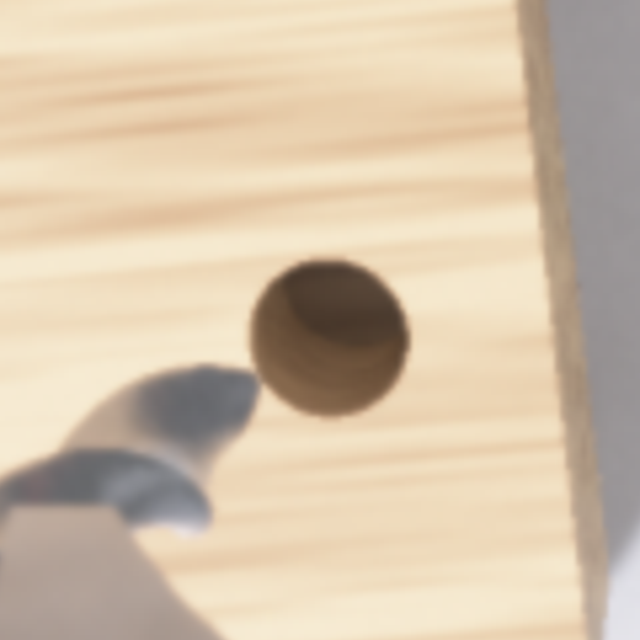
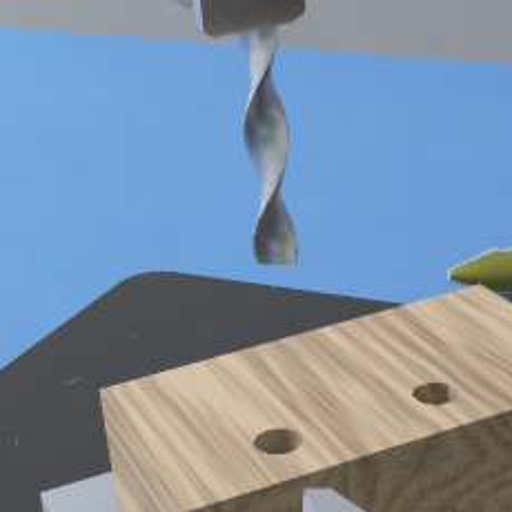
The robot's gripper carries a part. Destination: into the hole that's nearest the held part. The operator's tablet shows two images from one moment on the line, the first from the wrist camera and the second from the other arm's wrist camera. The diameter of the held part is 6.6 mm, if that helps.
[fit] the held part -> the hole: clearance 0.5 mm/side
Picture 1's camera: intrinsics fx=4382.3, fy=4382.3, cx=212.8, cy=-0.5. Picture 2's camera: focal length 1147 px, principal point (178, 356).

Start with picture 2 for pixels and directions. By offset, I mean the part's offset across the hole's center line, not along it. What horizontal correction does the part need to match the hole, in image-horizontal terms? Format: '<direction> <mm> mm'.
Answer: left 1.8 mm
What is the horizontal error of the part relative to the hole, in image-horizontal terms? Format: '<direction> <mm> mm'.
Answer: right 1.8 mm
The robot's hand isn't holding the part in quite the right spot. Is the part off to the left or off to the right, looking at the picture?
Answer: It's off to the right.
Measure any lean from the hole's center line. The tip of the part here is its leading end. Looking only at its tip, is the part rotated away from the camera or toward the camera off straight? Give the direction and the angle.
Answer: Toward the camera, 7°
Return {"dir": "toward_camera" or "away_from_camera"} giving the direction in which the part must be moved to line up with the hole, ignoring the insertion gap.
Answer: {"dir": "toward_camera"}
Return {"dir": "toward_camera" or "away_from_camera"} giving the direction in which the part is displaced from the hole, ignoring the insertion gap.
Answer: {"dir": "away_from_camera"}
